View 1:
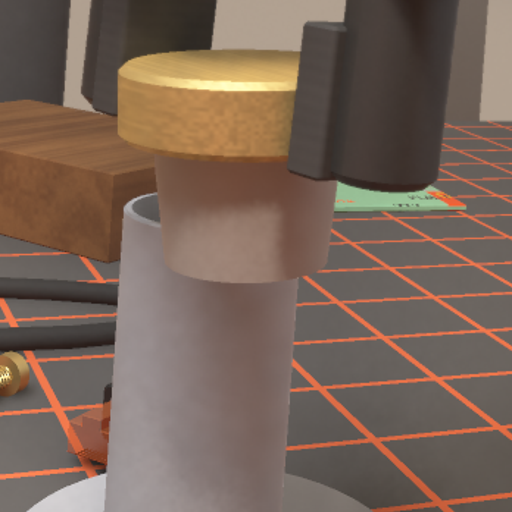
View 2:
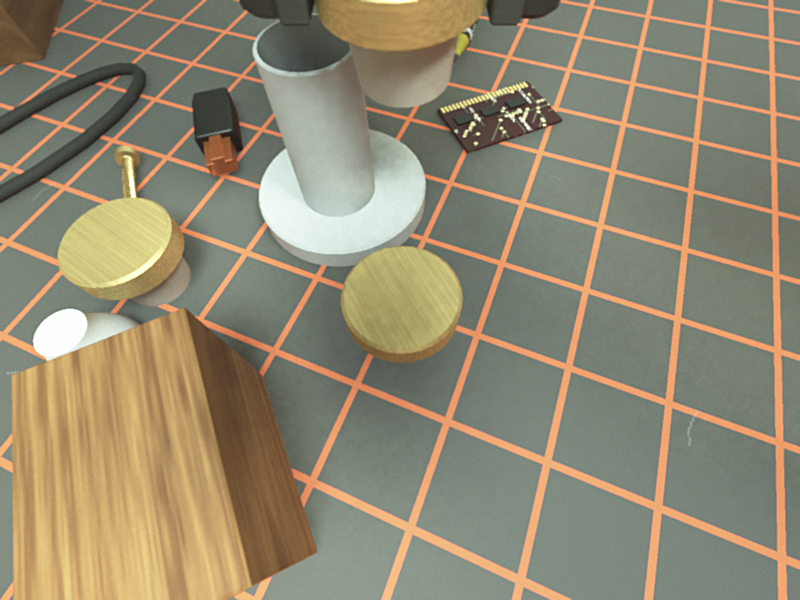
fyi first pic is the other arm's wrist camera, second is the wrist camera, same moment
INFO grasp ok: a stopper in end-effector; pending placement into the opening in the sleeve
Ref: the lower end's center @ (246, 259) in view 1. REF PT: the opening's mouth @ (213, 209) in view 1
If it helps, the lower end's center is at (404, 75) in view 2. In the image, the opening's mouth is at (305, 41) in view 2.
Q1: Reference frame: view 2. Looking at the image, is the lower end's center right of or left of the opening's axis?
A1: right
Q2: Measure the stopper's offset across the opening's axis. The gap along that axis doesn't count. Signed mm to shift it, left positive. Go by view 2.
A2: 25.0 mm
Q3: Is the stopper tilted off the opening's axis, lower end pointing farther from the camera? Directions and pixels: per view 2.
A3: yes
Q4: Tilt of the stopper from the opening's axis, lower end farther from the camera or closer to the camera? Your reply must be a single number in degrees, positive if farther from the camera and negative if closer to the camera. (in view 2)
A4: 2
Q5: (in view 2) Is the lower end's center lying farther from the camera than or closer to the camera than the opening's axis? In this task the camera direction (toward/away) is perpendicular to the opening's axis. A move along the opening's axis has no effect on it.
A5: closer
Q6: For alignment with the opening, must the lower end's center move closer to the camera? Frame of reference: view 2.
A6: no
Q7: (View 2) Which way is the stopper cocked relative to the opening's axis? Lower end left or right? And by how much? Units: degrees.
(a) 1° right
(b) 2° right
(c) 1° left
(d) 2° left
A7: b
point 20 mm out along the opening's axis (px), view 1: (222, 89)
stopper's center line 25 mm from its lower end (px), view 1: (248, 83)
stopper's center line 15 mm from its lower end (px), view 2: (401, 12)
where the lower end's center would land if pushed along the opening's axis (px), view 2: (404, 78)
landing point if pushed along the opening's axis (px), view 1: (245, 264)
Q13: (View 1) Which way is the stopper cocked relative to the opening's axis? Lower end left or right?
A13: right
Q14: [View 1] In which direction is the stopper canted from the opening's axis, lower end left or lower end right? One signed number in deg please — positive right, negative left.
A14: 3
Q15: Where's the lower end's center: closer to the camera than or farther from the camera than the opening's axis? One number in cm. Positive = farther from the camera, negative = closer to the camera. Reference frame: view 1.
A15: -3.20
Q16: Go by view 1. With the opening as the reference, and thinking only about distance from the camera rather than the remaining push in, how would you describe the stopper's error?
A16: Closer to the camera than the target
